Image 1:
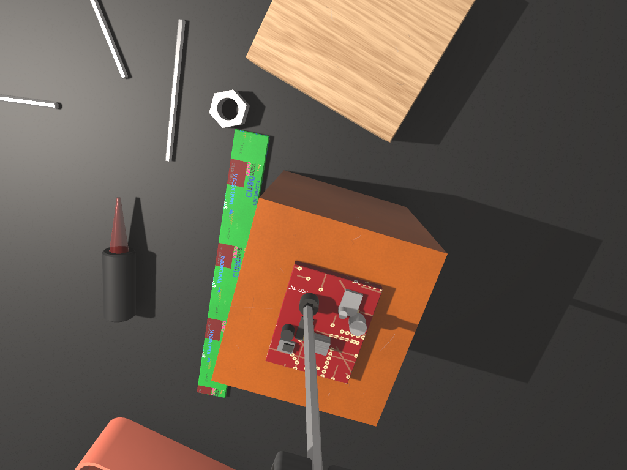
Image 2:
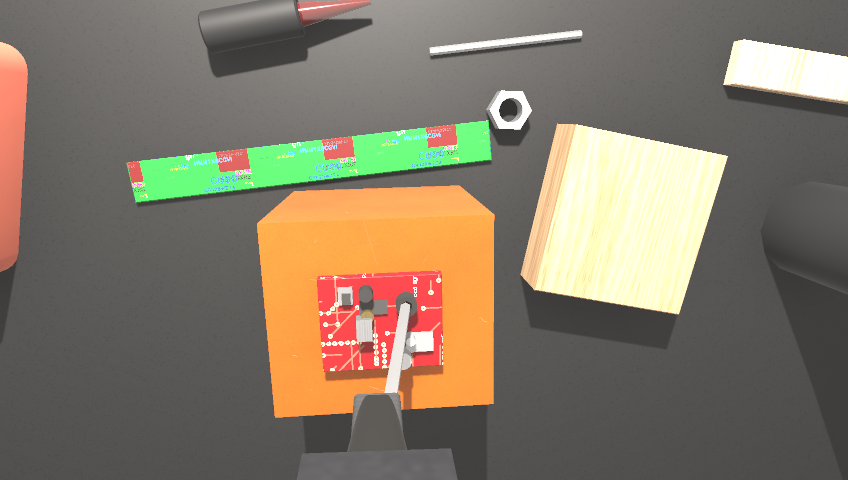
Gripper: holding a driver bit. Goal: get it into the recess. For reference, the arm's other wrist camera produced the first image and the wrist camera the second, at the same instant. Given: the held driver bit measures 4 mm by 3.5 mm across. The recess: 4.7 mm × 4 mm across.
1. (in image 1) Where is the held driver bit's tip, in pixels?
(308,309)
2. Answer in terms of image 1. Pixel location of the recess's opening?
(308,307)
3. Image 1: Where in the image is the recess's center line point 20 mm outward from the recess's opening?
(305,333)
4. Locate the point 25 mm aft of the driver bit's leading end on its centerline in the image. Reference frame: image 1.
(309,351)
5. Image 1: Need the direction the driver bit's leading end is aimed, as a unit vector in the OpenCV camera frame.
[-0.04, -0.42, 0.91]
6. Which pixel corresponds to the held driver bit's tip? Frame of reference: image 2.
(405,306)
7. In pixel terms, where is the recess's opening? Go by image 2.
(406,306)
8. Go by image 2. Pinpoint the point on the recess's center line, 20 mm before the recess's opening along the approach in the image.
(409,327)
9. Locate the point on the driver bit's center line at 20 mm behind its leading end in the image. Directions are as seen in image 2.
(401,334)
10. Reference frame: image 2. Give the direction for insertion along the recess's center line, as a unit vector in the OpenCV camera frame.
[-0.08, -0.22, 0.97]
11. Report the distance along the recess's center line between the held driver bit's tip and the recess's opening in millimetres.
0.4 mm
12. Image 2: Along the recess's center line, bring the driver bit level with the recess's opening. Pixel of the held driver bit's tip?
(405,306)
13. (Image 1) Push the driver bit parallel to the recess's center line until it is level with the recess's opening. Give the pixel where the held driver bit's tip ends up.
(308,308)
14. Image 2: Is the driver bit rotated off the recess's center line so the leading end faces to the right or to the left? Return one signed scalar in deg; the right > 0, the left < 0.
+8
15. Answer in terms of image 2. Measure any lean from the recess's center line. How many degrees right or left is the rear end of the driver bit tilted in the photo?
8° left.
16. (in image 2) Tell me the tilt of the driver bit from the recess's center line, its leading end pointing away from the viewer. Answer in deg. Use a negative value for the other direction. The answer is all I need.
-6
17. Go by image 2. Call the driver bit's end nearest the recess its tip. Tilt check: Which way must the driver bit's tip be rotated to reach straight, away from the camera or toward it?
The tip must be rotated 6° away from the camera.
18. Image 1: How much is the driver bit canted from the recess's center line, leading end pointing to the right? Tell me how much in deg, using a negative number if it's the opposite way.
-5
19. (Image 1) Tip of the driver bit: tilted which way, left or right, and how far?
5° to the left
